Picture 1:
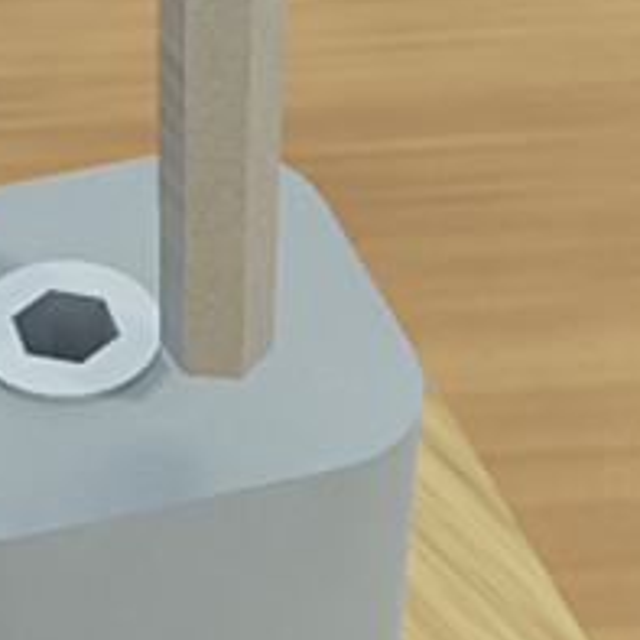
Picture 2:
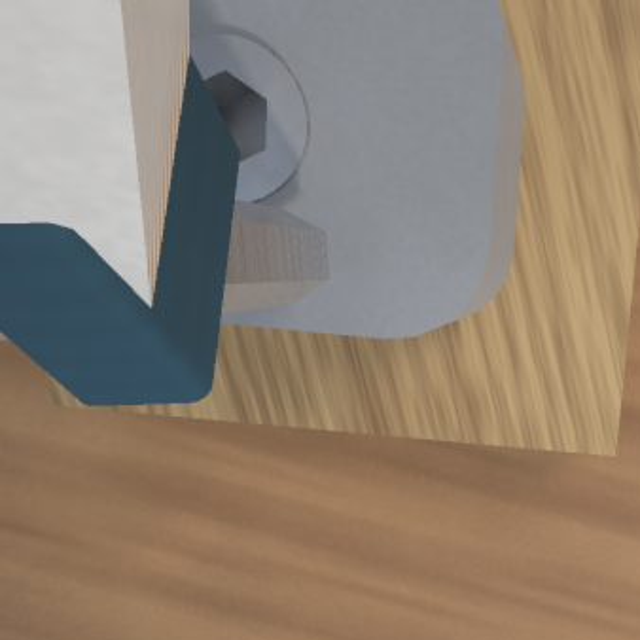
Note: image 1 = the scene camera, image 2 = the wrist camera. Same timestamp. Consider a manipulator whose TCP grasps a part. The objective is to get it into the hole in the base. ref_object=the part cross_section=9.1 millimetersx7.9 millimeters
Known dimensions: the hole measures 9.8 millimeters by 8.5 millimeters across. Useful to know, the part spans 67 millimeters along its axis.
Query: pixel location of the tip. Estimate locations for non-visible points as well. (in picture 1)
(215, 347)
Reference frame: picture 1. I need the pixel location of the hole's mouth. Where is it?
(65, 326)
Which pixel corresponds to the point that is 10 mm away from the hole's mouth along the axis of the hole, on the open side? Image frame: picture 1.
(62, 238)
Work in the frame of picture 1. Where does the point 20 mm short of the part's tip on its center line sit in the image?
(218, 155)
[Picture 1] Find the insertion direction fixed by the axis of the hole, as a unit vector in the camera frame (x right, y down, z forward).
[0.08, 0.82, 0.57]
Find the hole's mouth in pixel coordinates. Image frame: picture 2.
(224, 120)
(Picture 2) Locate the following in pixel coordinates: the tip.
(288, 257)
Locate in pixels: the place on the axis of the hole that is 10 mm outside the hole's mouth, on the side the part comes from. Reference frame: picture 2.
(185, 104)
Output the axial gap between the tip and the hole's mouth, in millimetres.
7
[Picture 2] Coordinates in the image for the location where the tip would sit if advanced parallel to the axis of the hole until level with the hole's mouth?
(308, 257)
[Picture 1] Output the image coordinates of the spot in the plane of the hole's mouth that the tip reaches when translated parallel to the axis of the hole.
(214, 409)
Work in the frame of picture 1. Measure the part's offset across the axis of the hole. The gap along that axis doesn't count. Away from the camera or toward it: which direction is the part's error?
Toward the camera.
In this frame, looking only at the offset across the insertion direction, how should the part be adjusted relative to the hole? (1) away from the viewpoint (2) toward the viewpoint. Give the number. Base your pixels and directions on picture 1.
1
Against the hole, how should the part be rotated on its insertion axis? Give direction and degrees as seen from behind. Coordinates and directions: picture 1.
Clockwise 8°
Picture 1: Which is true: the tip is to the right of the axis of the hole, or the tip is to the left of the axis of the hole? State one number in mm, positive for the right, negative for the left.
12
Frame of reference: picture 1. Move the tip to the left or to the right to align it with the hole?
left
